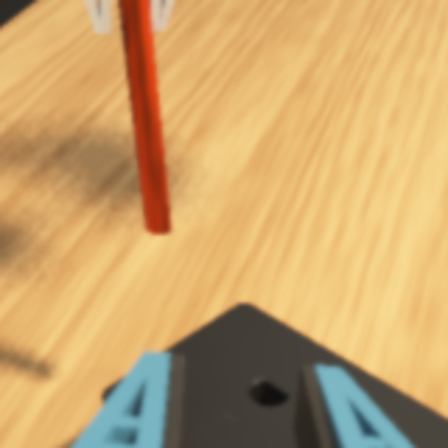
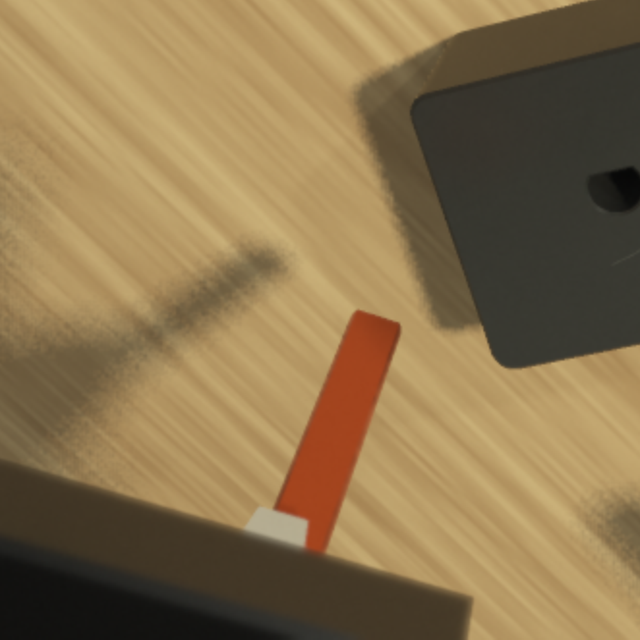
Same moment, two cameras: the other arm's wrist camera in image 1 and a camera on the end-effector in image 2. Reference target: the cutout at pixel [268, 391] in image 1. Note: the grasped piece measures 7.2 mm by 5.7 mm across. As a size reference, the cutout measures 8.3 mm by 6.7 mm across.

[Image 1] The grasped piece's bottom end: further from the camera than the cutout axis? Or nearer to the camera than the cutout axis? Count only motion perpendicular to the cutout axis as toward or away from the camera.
further

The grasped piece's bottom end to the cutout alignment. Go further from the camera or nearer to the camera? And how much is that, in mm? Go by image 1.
21.5 mm nearer

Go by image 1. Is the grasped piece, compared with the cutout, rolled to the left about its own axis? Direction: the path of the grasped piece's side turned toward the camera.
yes

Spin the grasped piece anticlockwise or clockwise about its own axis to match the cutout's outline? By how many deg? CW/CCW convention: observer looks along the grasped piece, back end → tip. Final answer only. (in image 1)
34.7° anticlockwise

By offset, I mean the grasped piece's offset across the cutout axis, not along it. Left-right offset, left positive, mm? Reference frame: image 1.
23.3 mm

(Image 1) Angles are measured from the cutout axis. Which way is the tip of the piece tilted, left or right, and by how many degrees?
Right, 2.9 degrees

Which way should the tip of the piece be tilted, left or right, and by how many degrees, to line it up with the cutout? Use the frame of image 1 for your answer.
Left, 2.9 degrees

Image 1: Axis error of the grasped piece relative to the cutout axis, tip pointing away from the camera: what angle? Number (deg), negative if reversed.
+2.9

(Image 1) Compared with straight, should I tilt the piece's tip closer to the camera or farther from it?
Closer to the camera.
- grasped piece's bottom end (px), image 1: [161, 226]
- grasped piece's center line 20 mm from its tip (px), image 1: [152, 148]
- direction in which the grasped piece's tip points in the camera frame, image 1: [0.08, 0.79, 0.61]
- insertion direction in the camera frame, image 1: [0.03, 0.82, 0.57]
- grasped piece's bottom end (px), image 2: [375, 326]
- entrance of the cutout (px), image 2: [615, 188]
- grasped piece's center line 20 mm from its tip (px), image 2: [342, 413]
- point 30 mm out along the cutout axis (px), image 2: [597, 278]
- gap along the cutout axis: 28.6 mm
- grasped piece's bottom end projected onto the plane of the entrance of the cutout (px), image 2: [416, 237]
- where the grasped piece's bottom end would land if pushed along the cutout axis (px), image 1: [165, 327]
